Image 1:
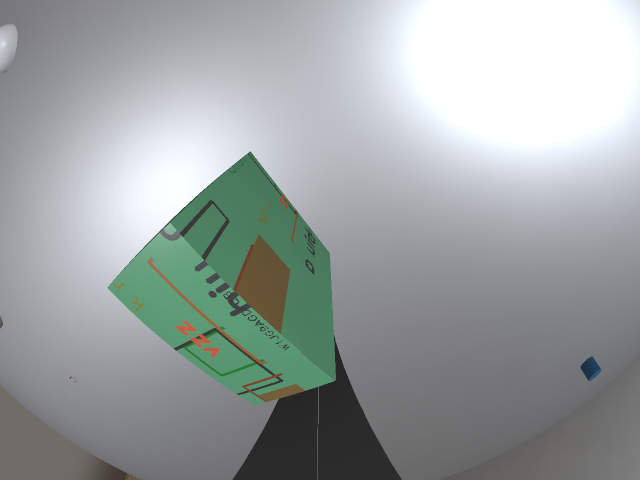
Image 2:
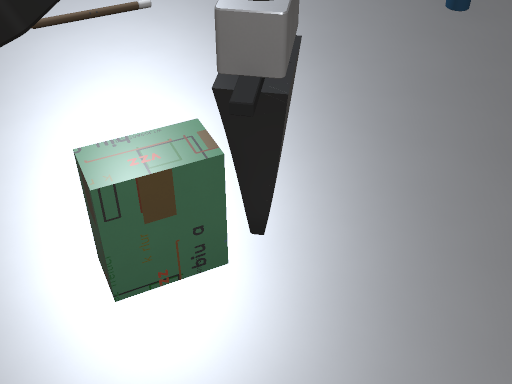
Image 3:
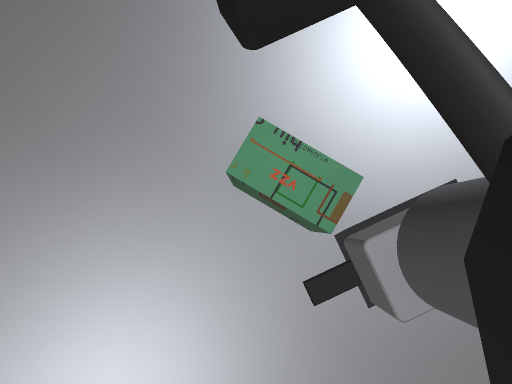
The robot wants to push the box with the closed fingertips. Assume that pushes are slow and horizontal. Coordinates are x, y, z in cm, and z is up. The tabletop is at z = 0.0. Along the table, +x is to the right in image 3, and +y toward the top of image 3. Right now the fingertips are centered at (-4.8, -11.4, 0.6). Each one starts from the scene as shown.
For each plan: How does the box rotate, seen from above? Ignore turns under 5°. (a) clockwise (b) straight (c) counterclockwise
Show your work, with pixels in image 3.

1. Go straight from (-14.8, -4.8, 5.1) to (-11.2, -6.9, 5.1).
Center of mass: (288, 182)
Path: (190, 119) to (254, 157)
The line of the push goes through the center of mass.
That leaves almost no lever to turn it.
Answer: b

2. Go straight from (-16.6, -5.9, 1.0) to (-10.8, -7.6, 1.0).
Center of mass: (288, 182)
Path: (174, 152) to (260, 178)
The line of the push goes through the center of mass.
That leaves almost no lever to turn it.
Answer: b
